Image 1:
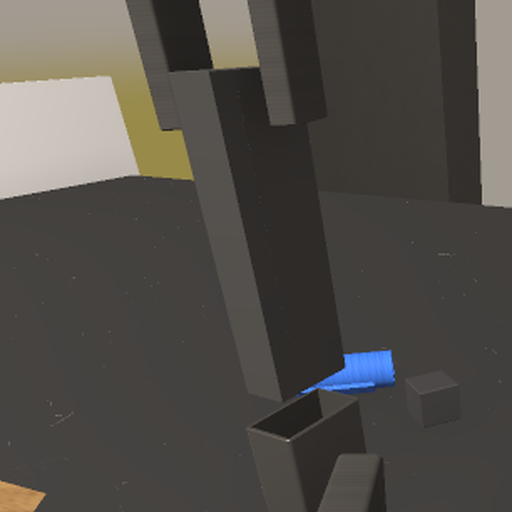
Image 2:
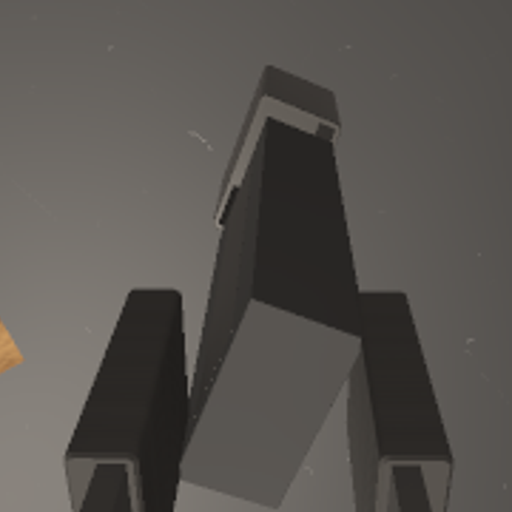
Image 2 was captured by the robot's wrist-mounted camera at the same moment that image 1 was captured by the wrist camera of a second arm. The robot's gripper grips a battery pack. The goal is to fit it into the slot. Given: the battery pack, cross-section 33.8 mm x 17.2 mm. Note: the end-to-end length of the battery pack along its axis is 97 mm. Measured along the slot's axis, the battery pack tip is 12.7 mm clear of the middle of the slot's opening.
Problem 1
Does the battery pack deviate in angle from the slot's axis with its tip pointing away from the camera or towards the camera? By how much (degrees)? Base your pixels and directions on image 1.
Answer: 0.0 degrees
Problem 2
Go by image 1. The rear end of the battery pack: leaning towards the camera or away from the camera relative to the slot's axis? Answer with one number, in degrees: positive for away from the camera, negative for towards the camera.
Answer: 0.0
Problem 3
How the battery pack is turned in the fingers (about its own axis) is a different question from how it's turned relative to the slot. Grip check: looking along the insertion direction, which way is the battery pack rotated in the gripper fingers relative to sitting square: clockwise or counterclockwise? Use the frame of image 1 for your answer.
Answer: Clockwise
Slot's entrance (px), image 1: [304, 412]
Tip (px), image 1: [298, 380]
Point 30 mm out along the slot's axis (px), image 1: [288, 336]
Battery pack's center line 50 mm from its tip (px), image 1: [269, 239]
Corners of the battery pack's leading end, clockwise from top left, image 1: [248, 393], [312, 360], [346, 368], [282, 403]
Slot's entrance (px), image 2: [275, 178]
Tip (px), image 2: [274, 190]
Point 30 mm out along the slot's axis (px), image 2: [273, 219]
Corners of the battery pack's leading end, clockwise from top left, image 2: [267, 115], [332, 142], [281, 259], [220, 236]
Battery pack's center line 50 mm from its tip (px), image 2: [271, 274]
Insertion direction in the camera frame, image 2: [0.00, -0.51, 0.86]
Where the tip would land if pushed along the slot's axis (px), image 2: [275, 175]
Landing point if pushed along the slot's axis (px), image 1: [305, 411]
